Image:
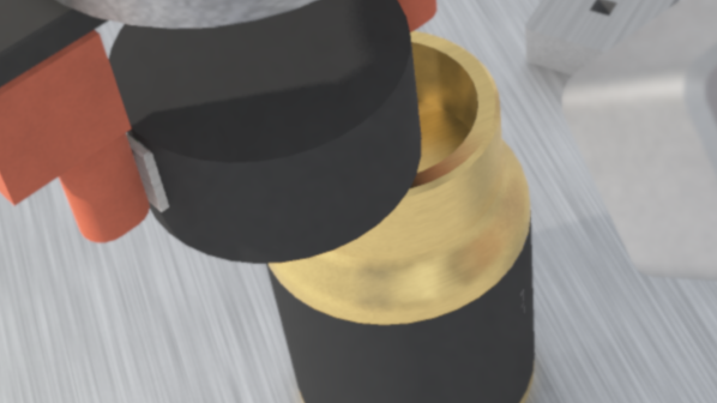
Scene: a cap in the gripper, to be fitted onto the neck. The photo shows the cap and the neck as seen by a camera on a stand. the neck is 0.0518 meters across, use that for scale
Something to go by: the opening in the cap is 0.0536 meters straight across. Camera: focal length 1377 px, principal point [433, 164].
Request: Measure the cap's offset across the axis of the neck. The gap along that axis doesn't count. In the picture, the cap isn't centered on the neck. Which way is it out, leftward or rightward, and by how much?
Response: Leftward, 22 mm

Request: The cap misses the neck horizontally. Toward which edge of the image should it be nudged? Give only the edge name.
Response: right

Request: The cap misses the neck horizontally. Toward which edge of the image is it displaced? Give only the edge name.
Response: left

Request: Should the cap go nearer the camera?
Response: No

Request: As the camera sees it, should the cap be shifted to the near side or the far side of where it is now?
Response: the far side
